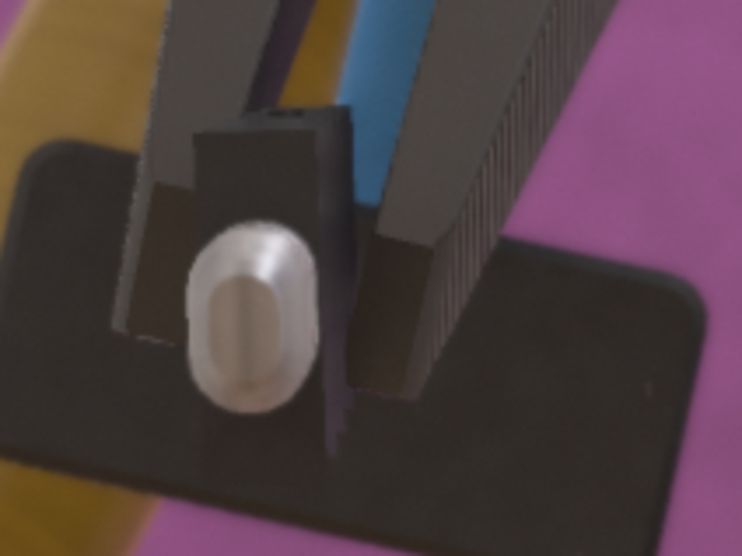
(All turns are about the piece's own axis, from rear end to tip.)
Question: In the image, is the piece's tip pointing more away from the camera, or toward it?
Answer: Toward

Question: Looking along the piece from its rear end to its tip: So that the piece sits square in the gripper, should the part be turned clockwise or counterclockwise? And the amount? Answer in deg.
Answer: 15° counterclockwise

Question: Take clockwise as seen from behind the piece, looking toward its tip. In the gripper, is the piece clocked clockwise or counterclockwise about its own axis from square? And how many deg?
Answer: 15° clockwise
